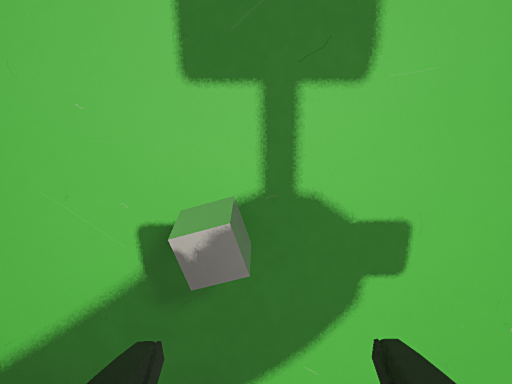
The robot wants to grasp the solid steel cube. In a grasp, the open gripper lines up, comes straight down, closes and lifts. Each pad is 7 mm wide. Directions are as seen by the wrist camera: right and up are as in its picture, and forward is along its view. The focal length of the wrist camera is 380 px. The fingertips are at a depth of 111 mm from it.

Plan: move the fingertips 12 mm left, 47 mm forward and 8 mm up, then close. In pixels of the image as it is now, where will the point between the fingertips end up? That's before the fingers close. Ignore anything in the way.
[235, 281]

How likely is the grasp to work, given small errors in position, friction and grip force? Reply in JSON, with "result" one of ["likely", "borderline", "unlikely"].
{"result": "unlikely"}
